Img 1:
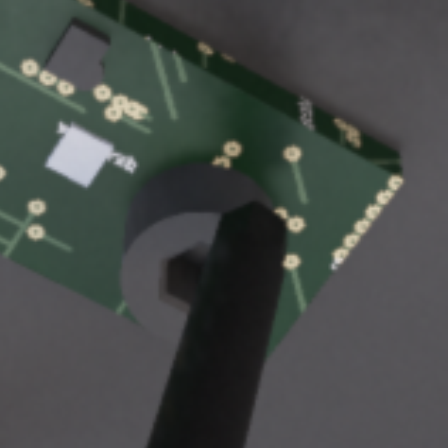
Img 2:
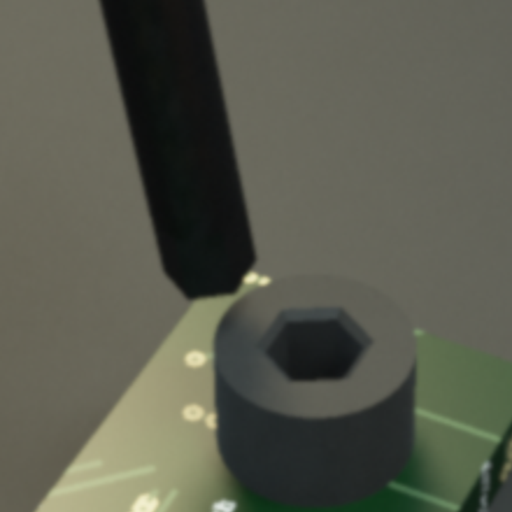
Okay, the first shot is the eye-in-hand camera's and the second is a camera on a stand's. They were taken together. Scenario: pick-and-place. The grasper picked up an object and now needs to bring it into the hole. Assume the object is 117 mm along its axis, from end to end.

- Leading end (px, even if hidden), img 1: [254, 233]
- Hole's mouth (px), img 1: [200, 281]
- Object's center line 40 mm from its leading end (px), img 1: [212, 388]
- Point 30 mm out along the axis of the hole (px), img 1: [195, 423]
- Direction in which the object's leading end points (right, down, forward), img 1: [0.13, -0.46, 0.88]
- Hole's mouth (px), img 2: [314, 343]
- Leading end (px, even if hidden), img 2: [211, 269]
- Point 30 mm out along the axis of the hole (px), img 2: [313, 107]
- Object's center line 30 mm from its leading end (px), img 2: [165, 59]
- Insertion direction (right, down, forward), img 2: [0.02, 0.82, 0.57]
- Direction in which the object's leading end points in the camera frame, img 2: [0.14, 0.74, 0.66]
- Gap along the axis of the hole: 4.5 mm
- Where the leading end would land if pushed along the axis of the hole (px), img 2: [212, 303]
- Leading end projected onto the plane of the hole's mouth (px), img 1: [254, 214]
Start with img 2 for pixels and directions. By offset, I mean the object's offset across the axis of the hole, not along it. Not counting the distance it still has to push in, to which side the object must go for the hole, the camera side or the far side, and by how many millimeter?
To the camera side, 6.0 mm.
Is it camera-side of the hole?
No.
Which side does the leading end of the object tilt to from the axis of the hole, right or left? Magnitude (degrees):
Right, 7°
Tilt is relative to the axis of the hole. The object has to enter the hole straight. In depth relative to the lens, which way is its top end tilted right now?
Toward the lens
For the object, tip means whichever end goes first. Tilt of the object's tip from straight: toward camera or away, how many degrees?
Away, 7°
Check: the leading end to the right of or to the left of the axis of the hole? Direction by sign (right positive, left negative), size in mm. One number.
-10.1
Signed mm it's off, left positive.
10.1 mm
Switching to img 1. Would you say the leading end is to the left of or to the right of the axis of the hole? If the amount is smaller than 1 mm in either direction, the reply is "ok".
Right
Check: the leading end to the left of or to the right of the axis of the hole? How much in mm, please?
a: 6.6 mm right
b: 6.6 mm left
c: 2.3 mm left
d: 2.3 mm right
a
